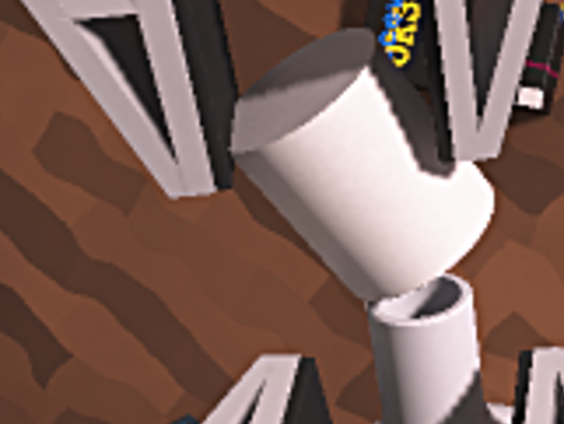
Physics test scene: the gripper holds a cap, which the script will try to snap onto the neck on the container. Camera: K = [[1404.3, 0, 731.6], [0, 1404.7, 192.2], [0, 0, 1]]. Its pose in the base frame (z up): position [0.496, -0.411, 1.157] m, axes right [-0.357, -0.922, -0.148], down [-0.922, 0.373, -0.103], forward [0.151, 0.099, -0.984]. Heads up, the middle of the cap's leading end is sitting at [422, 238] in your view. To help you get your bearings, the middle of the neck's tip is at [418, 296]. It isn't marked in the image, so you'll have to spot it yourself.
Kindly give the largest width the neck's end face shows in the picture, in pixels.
106
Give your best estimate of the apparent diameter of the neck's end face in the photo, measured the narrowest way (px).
51
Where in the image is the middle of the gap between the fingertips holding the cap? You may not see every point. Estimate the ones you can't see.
[337, 134]
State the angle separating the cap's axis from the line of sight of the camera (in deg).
62.4
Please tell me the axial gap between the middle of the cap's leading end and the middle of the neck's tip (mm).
4.6
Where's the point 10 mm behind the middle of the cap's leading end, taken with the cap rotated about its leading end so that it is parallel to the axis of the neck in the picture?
[410, 146]
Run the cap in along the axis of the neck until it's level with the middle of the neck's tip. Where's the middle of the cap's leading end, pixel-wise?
[427, 279]
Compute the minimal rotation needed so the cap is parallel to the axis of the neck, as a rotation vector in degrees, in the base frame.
[18, 8, -20]
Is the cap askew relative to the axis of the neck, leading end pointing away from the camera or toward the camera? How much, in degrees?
3.7° away
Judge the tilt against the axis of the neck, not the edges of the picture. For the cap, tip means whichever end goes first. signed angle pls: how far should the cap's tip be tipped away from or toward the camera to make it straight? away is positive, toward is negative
-3.7°
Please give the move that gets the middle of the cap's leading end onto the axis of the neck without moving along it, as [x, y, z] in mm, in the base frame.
[-1.7, 0.5, 2.7]
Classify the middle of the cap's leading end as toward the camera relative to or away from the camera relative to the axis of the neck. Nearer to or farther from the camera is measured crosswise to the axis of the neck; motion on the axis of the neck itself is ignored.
away
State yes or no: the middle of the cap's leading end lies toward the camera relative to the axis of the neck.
no
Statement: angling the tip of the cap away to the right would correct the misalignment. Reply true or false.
false
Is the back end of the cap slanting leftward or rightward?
It slants leftward.
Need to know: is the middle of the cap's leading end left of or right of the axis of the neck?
right
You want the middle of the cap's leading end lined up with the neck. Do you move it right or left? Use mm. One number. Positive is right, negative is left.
-1.0
